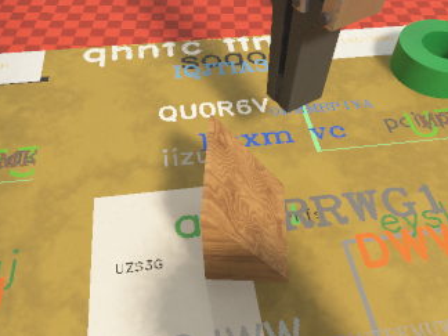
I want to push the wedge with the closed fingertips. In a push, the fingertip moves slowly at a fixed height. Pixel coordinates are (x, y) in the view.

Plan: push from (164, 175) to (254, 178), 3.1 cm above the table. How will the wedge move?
It slides, and turns clockwise by about 55° (seen from above).

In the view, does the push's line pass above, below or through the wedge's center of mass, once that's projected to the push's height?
Above it

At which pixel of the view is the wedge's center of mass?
(236, 209)
